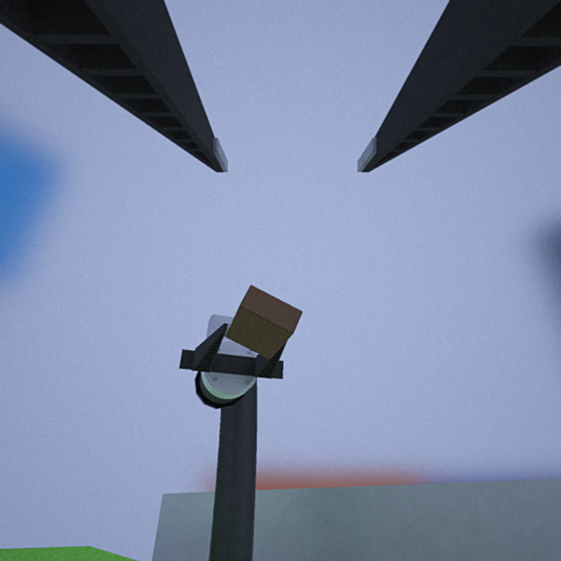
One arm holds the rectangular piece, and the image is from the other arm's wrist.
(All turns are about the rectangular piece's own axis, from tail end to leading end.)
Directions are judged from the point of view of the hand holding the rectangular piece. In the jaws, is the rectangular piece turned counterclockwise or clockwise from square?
counterclockwise
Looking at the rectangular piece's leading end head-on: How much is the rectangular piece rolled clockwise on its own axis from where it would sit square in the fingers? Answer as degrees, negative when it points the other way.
21
